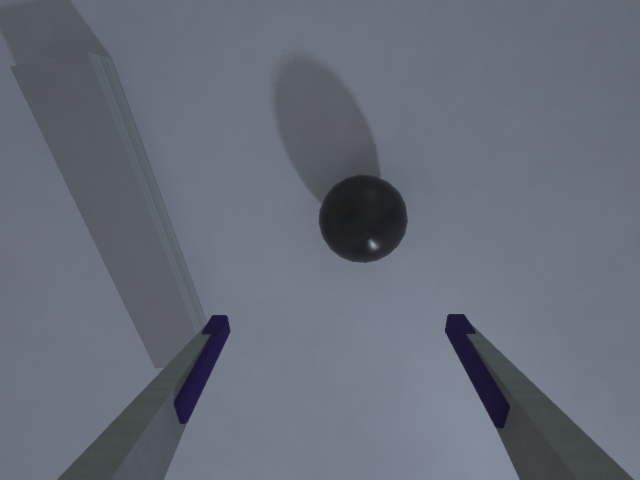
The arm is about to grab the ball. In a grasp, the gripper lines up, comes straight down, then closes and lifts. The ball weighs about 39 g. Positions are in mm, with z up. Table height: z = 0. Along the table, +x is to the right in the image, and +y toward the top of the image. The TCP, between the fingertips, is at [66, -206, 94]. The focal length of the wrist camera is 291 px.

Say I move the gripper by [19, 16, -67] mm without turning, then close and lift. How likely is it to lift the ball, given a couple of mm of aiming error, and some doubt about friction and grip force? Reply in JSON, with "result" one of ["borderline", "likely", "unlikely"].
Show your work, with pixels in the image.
Open fingertips: [295, 226] and [441, 223]
Their height above the table: 27 mm
Way in: clear.
The fingers overlap it by 23 mm from their tips.
Width at the pads: 49 mm
Once gripped, the pads press on it about 10° from head-on.
Weight: about 39 g
Center of mass: [362, 219], 3 mm horizontally from the middle of where it's gripped
The pads can hold that.
Answer: {"result": "likely"}

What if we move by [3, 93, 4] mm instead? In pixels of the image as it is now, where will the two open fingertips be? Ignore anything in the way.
[192, 38] and [528, 21]

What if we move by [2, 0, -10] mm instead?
[242, 307] and [442, 306]

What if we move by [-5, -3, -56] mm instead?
[252, 263] and [398, 261]

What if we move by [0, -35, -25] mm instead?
[253, 346] and [415, 346]

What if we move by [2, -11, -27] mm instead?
[253, 306] and [425, 305]

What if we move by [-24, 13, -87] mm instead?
[233, 219] and [361, 216]

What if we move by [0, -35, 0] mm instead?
[239, 387] and [432, 388]
